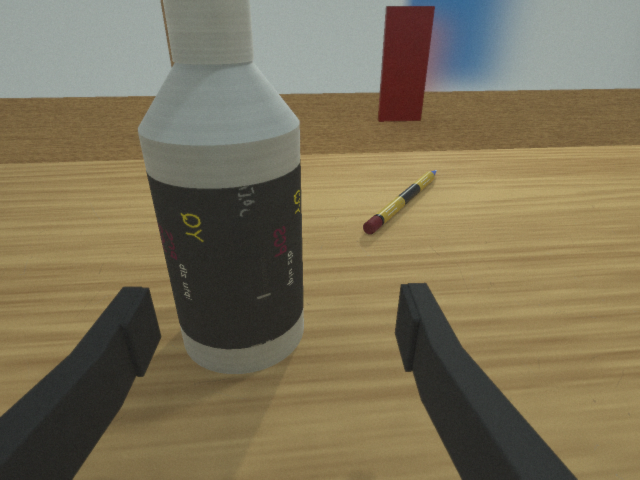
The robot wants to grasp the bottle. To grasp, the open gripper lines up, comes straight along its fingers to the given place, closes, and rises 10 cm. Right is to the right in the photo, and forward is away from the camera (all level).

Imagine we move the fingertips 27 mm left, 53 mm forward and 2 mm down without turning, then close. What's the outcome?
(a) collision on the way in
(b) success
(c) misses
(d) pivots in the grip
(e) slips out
b

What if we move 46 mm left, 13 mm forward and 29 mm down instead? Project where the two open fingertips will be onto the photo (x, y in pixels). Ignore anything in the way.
(58, 351) and (259, 348)

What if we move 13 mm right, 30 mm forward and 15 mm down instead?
(224, 293) and (413, 291)

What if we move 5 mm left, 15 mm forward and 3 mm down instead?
(160, 290) and (375, 287)

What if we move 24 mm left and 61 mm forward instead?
(150, 221) and (319, 219)

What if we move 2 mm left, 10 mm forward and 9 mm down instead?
(167, 313) and (384, 310)

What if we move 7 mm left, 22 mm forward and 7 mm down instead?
(161, 287) and (365, 284)
